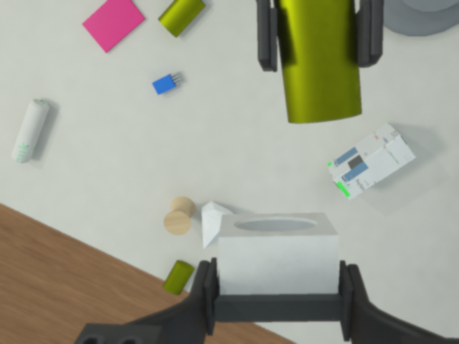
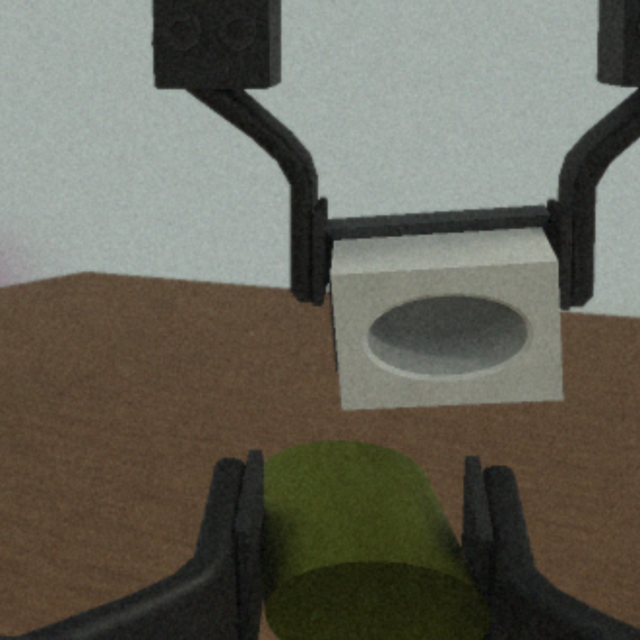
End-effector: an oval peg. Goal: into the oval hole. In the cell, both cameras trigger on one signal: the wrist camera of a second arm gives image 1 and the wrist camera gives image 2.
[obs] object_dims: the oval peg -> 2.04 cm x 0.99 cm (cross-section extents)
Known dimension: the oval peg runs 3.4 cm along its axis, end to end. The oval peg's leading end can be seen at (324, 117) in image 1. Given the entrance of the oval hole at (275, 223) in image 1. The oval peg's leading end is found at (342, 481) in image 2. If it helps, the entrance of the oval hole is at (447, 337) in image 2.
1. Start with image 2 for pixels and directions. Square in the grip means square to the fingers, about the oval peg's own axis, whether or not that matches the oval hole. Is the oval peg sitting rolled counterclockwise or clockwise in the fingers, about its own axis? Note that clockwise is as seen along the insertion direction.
Clockwise
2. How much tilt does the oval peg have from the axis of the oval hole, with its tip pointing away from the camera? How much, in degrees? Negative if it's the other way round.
9
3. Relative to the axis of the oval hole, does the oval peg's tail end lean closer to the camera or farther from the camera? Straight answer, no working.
Closer
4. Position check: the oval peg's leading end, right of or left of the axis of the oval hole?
Left
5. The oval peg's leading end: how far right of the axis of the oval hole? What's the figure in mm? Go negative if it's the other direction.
-14.2
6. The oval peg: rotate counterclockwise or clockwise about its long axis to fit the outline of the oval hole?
Counterclockwise
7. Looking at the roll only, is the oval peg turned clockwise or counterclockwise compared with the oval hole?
Clockwise
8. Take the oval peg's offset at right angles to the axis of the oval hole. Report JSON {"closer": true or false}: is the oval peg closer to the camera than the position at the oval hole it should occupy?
{"closer": false}
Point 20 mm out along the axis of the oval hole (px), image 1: (274, 153)
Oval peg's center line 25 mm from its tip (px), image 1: (315, 24)
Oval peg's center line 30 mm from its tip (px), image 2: (373, 595)
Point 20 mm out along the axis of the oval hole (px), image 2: (457, 399)
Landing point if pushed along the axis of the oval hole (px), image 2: (347, 380)
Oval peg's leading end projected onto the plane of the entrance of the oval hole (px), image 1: (323, 216)
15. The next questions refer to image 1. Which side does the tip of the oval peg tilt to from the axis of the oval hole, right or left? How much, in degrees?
Right, 6°
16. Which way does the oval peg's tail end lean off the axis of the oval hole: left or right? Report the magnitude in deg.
Left, 6°
